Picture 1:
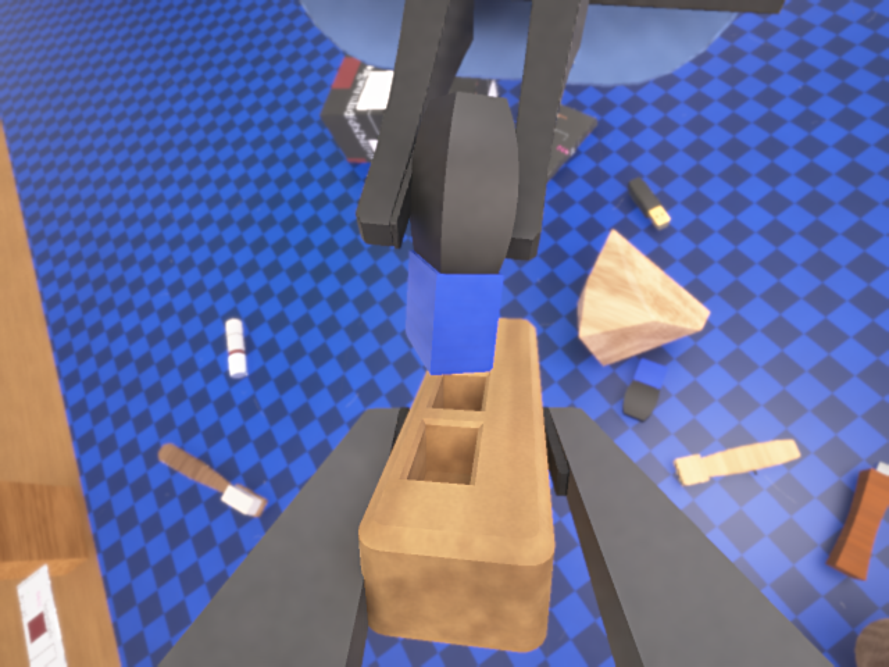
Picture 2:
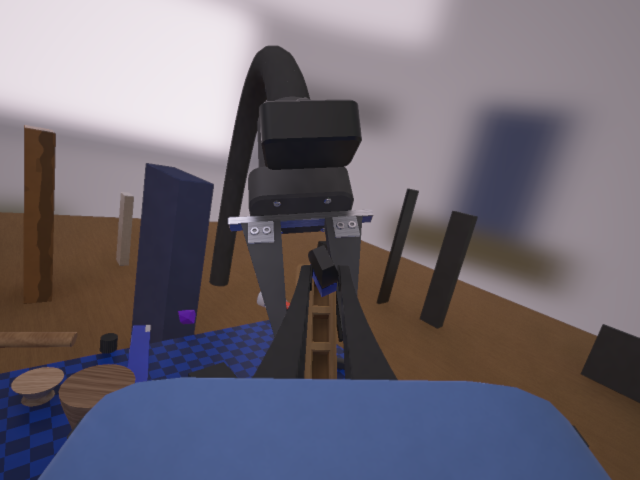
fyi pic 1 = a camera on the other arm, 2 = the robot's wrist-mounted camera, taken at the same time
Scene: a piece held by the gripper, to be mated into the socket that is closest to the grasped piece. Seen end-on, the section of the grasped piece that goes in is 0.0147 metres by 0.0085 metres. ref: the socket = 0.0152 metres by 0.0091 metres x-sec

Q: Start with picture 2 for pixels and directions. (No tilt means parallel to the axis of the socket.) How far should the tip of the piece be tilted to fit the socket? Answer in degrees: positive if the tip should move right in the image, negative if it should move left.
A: -4.2°
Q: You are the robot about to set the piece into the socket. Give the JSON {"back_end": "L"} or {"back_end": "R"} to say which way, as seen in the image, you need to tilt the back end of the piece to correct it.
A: {"back_end": "R"}
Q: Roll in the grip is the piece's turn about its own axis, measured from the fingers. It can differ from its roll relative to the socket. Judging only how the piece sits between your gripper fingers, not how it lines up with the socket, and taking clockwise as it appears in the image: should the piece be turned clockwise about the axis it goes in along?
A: Yes
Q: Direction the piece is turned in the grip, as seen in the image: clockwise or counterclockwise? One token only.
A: counterclockwise
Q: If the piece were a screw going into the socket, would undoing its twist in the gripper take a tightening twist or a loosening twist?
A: It would take a tightening twist of 25.1 degrees.
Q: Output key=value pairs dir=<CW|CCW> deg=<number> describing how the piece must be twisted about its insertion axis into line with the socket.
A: dir=CW deg=25.1
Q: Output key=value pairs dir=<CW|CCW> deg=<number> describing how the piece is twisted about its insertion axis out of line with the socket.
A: dir=CCW deg=25.1
